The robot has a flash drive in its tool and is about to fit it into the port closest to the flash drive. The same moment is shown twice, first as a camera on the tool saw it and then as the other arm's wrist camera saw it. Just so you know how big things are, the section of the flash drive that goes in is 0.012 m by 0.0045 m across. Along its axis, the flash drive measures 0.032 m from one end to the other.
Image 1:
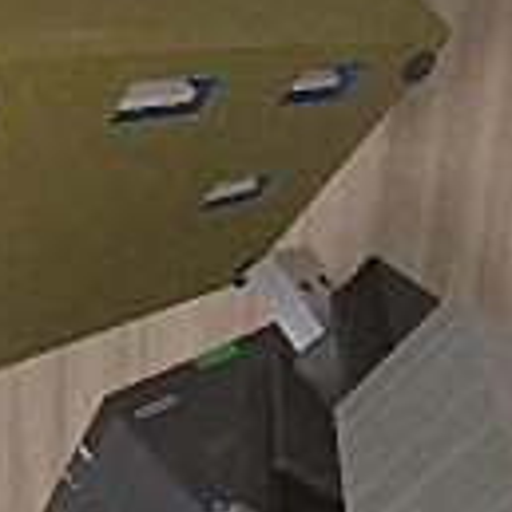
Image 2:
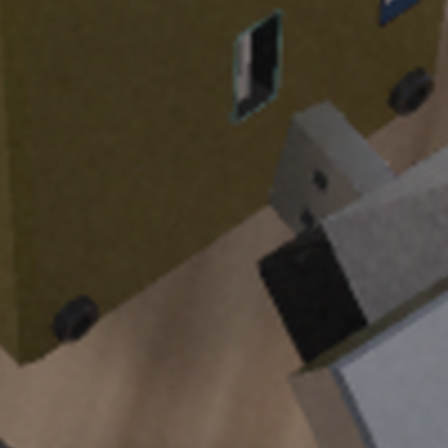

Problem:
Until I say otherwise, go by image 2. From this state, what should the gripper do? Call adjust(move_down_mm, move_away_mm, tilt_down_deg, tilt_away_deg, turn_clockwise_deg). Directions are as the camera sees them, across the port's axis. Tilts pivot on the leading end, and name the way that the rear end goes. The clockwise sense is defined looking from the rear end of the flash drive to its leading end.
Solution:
adjust(-3.0, 0.5, -3, 1, -12)
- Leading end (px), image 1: (276, 258)
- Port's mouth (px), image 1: (239, 191)
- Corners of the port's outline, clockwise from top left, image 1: (217, 185), (280, 171), (259, 197), (196, 213)
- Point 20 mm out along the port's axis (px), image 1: (339, 313)
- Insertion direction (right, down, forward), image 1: [-0.61, -0.74, 0.27]
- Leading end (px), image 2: (296, 150)
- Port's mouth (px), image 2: (256, 67)
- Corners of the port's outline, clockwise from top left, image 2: (238, 38), (280, 10), (274, 95), (234, 122)
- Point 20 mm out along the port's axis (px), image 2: (395, 203)
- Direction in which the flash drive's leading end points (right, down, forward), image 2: [-0.60, -0.74, 0.31]
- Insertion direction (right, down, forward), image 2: [-0.65, -0.70, 0.29]
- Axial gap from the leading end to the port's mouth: 9.1 mm
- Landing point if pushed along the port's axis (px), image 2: (233, 89)
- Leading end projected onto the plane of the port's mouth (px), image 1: (232, 205)
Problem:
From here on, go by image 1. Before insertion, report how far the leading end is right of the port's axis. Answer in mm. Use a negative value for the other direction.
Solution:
-1.8
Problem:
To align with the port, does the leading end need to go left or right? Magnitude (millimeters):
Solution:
Right, 1.8 mm
